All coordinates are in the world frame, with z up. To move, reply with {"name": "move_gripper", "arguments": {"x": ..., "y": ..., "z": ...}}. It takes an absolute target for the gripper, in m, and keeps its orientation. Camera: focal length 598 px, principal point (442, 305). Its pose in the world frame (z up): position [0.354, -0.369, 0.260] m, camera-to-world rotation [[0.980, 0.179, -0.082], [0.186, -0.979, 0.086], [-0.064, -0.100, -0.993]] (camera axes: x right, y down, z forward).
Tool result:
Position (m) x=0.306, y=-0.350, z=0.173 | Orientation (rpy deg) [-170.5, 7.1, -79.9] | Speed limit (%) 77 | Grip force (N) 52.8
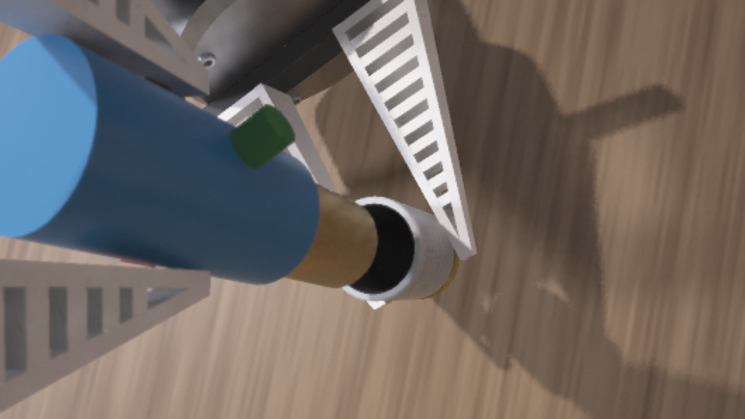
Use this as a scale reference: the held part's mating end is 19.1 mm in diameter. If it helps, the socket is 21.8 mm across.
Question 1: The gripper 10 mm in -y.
{"name": "move_gripper", "arguments": {"x": 0.306, "y": -0.360, "z": 0.173}}
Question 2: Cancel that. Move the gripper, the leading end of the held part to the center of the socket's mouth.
{"name": "move_gripper", "arguments": {"x": 0.310, "y": -0.347, "z": 0.158}}
